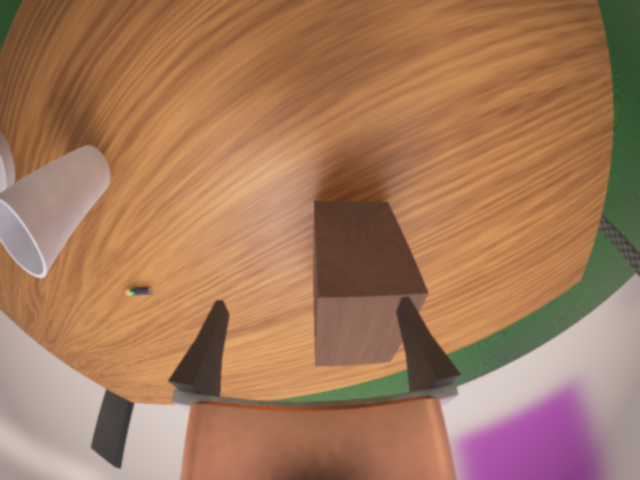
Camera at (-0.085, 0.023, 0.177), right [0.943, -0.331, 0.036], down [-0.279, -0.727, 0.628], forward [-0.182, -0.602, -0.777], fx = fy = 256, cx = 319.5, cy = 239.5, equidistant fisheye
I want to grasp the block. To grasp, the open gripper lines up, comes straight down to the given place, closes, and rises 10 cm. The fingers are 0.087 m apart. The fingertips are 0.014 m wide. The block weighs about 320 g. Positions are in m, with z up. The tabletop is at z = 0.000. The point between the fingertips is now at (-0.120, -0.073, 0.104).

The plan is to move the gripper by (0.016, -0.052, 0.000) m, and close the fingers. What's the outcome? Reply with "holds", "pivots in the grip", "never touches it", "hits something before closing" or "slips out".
never touches it

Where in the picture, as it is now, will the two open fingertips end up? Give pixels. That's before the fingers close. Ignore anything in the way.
(296, 348) and (428, 338)

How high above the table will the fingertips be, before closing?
0.104 m
